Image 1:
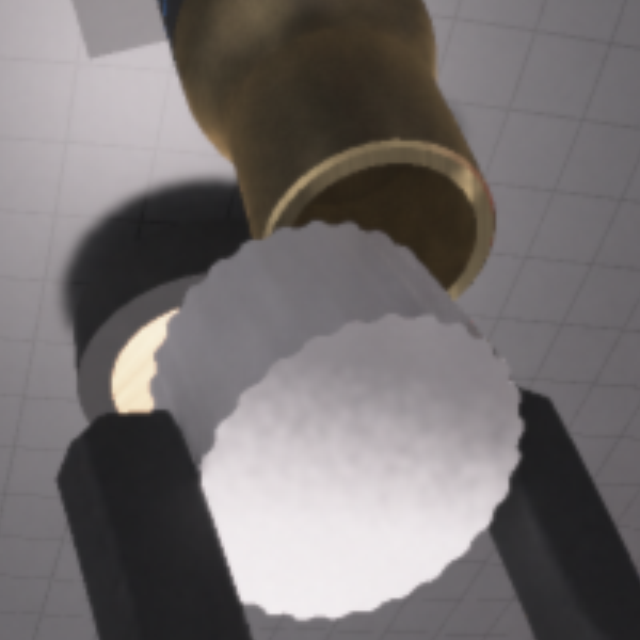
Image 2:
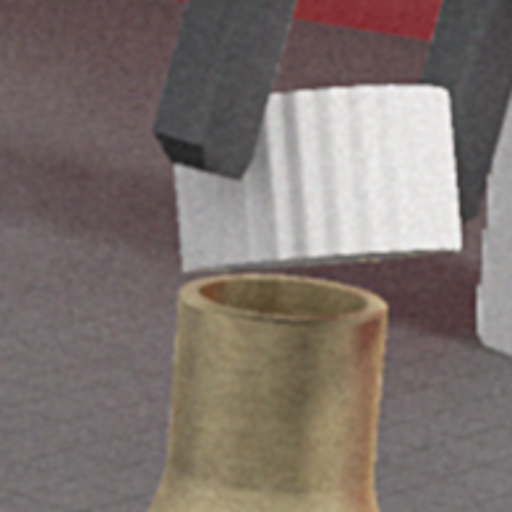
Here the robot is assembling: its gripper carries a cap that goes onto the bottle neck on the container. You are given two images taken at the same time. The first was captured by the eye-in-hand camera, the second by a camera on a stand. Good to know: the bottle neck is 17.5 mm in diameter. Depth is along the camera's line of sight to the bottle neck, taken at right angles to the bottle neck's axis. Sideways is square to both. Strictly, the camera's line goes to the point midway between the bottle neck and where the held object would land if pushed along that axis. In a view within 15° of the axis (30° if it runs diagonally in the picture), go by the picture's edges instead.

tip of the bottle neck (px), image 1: [381, 248]
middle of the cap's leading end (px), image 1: [301, 371]
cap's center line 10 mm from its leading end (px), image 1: [351, 454]
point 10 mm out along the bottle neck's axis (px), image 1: [416, 353]
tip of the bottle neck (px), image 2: [283, 296]
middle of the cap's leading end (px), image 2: [321, 259]
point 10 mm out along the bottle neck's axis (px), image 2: [292, 179]
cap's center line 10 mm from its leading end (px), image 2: [311, 136]
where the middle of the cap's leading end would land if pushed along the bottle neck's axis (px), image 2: [316, 321]
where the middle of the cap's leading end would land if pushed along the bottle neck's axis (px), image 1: [289, 320]
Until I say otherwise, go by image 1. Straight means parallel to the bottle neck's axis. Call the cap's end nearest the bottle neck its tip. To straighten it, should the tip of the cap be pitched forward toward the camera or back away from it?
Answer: The tip should be pitched forward toward the camera.
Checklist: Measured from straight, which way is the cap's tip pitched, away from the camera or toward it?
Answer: The tip is pitched 11° away from the camera.
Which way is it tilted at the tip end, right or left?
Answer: left
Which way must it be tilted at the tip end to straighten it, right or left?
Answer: right
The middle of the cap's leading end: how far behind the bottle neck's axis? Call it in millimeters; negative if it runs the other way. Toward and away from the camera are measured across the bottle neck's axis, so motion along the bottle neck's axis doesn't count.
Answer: 3.9
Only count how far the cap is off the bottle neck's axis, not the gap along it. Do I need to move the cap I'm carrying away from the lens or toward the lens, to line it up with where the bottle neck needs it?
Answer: I need to move it toward the lens.
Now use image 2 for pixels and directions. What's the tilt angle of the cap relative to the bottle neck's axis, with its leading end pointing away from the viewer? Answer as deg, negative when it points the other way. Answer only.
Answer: -13
